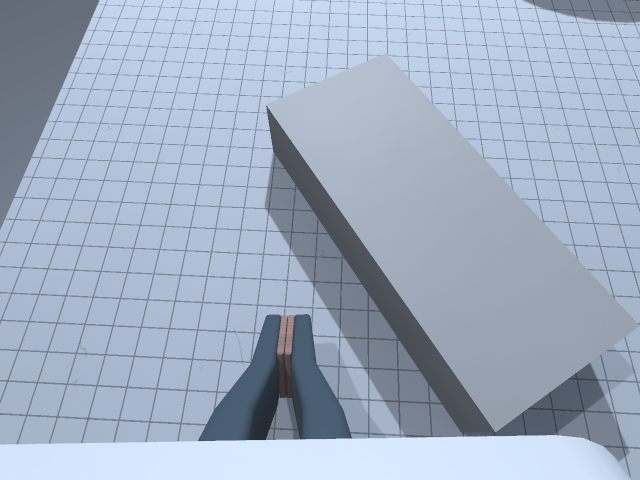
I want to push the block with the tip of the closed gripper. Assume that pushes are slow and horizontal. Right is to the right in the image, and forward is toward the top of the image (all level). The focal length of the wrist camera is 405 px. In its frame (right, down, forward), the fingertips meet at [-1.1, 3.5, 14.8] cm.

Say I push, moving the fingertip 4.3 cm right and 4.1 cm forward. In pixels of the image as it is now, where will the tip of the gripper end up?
[397, 234]

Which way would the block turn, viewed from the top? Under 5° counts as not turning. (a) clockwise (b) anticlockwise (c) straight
c

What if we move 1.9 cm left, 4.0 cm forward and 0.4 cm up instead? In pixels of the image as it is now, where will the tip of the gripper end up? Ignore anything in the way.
[243, 232]

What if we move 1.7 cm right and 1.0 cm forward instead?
[335, 309]

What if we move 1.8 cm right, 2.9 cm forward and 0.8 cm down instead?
[336, 268]

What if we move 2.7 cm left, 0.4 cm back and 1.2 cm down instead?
[221, 353]
